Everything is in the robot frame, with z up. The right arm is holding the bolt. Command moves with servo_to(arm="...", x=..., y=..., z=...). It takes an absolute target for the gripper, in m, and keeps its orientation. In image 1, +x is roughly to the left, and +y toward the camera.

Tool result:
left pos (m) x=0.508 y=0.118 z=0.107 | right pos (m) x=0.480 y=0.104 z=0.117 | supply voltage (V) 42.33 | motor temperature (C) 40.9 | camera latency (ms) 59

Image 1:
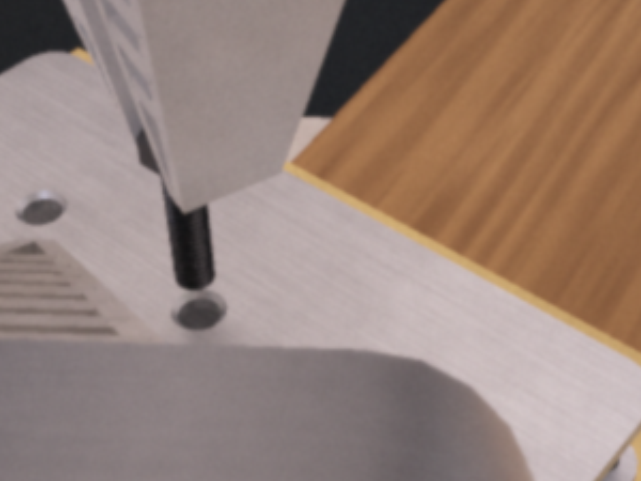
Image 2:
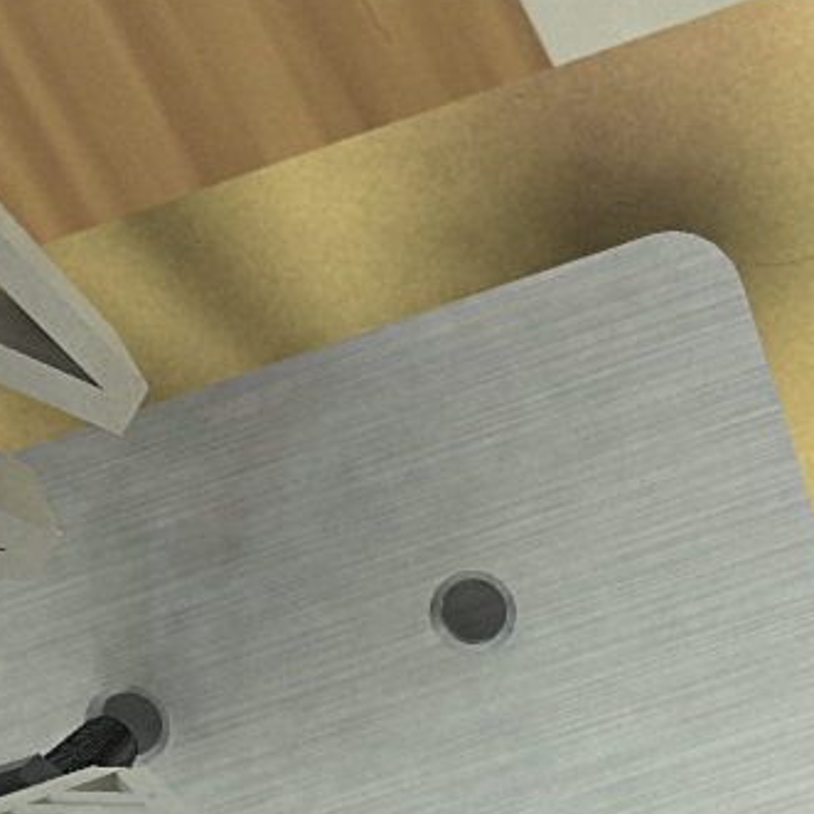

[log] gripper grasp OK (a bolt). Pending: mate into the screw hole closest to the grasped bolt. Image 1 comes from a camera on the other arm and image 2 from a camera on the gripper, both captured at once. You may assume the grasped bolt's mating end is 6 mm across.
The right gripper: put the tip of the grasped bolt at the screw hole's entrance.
servo_to(arm="right", x=0.480, y=0.104, z=0.110)
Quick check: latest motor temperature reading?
40.9 C
